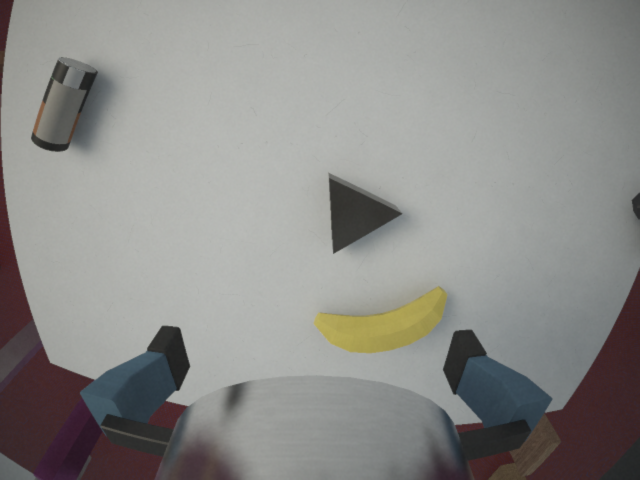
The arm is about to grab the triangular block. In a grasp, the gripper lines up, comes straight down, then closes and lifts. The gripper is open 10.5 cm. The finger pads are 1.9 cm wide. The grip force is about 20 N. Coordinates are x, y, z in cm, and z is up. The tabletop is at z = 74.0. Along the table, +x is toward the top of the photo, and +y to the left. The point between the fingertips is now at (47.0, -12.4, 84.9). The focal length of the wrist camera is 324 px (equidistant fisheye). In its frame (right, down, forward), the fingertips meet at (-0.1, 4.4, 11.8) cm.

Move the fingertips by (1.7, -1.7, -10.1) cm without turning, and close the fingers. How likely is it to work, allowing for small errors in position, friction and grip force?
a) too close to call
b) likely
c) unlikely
a
